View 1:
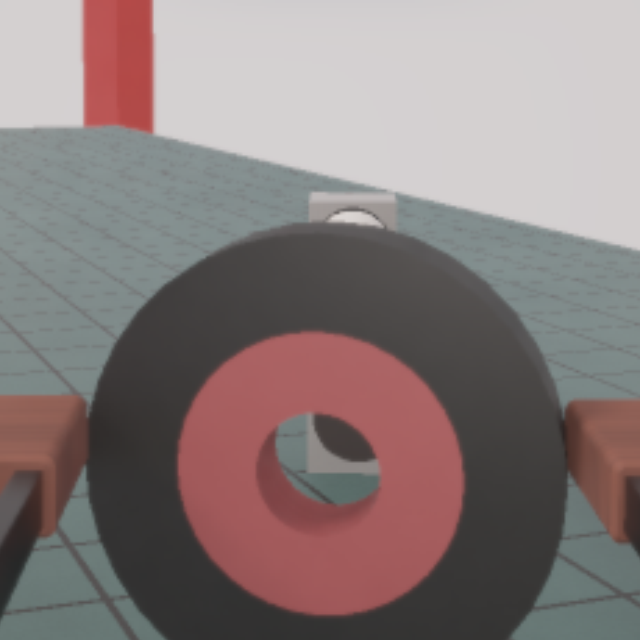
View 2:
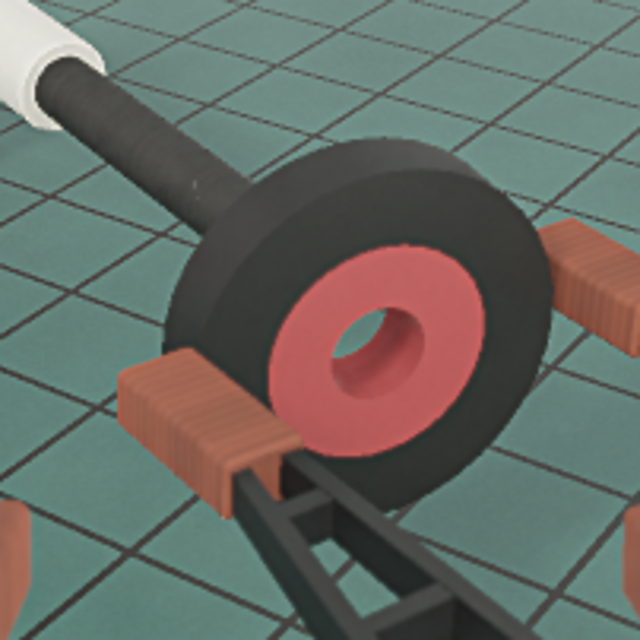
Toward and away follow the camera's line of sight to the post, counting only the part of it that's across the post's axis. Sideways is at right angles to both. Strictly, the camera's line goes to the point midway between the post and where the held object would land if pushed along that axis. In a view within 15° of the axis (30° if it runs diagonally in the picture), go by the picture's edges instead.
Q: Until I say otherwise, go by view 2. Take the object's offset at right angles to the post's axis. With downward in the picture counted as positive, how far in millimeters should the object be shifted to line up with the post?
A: -1.8 mm

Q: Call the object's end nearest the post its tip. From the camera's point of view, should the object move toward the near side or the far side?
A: Toward the far side.

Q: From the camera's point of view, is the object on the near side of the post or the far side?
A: The near side.

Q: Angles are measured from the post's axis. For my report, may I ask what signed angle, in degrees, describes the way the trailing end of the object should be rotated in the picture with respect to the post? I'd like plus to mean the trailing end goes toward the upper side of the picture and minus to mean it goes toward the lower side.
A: +6°

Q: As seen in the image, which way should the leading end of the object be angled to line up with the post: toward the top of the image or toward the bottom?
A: bottom

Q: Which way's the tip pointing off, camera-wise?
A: Away from the camera.
